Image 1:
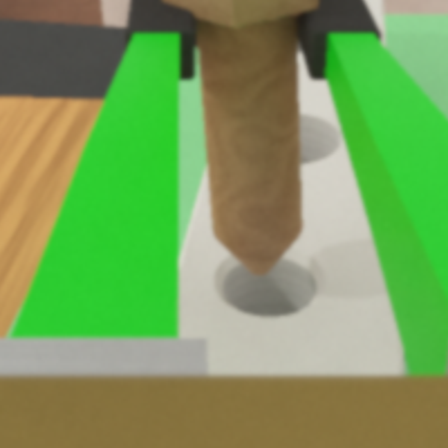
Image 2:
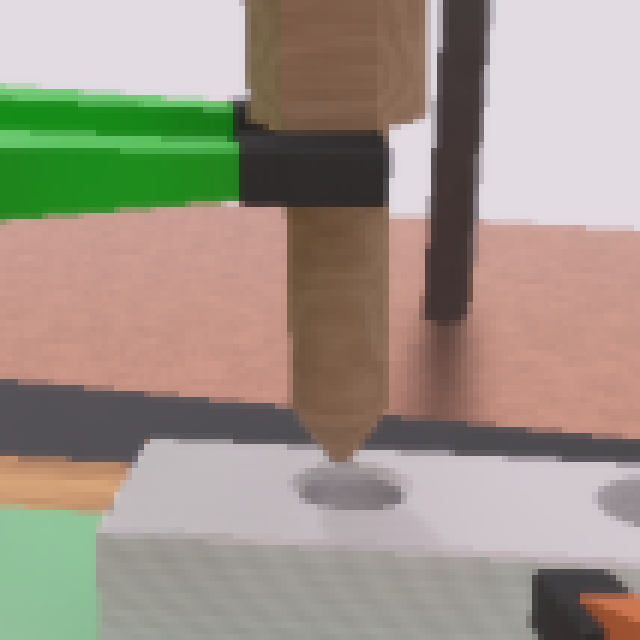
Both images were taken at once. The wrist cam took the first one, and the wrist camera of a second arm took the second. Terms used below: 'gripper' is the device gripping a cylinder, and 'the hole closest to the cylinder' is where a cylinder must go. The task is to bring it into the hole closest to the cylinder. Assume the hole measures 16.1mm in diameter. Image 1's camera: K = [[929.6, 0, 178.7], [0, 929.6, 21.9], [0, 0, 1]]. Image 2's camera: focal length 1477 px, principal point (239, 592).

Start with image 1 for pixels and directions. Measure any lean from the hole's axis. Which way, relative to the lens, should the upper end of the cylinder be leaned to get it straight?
Away from the lens

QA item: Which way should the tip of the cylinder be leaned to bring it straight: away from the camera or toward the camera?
The tip should be leaned 2° toward the camera.

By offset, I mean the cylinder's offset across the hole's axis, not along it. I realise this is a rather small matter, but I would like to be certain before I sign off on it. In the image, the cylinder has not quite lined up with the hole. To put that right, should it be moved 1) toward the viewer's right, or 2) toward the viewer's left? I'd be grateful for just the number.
1

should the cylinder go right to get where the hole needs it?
yes

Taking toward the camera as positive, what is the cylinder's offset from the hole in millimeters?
2 mm
